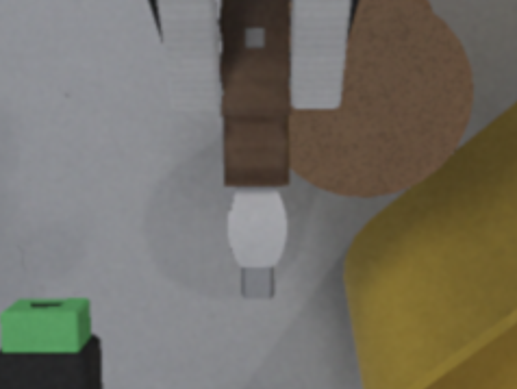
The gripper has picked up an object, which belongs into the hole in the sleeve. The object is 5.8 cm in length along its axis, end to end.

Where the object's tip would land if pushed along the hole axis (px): [258, 302]
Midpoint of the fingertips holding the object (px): [255, 90]
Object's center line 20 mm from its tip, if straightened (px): [256, 166]
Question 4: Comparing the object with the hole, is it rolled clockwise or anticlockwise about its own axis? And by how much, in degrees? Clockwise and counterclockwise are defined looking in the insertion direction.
Unclear from this view: somewhere between 22 degrees clockwise and 9 degrees anticlockwise. A closer look or another angle would help.
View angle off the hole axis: 76 degrees
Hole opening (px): [46, 304]
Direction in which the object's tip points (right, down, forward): [0.01, 0.99, 0.10]
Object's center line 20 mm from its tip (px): [256, 166]
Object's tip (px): [258, 297]
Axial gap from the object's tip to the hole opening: 0.7 mm
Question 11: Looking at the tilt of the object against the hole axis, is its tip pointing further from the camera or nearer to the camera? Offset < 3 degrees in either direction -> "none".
none
